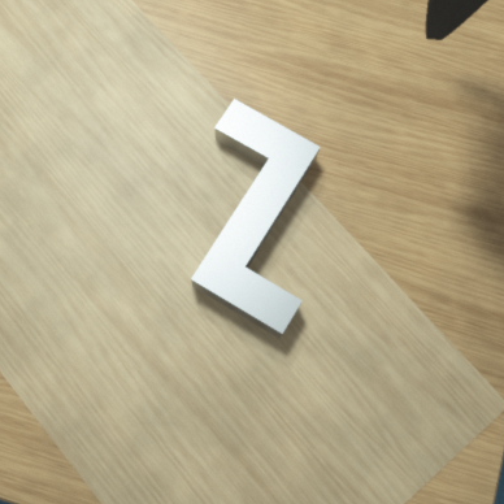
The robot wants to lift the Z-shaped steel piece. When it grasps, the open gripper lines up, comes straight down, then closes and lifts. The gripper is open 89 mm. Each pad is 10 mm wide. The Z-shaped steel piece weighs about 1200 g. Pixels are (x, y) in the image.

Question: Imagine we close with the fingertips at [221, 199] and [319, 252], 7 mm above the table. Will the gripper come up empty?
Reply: No.
